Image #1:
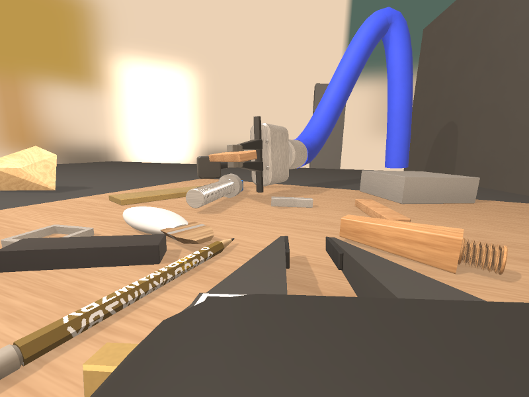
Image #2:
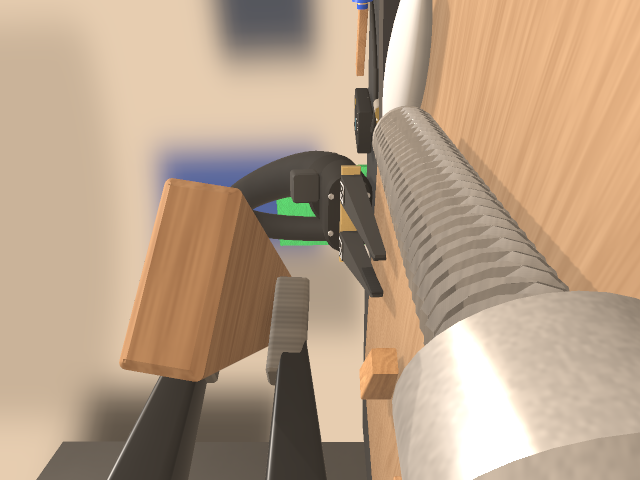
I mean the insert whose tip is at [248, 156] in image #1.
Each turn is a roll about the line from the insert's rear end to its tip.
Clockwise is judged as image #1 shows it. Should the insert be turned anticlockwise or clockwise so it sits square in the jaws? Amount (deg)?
clockwise, 7°

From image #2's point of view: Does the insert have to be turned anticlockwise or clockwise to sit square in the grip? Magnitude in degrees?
anticlockwise, 7°

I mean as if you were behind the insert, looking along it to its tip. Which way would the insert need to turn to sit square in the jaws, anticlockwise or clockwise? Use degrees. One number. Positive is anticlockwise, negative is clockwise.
7

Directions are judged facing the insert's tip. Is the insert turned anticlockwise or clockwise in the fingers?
anticlockwise

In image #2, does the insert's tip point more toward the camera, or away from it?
away
